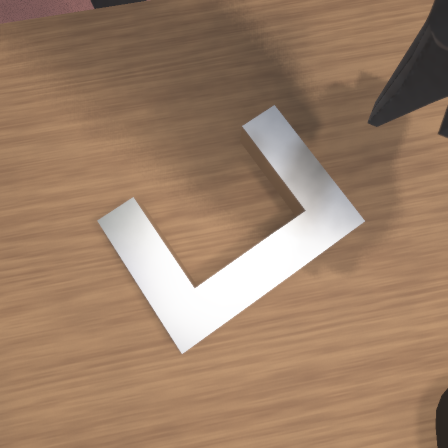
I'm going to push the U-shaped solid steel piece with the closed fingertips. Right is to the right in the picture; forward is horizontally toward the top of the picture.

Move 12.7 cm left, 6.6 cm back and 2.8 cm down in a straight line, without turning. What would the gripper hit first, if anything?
The U-shaped solid steel piece
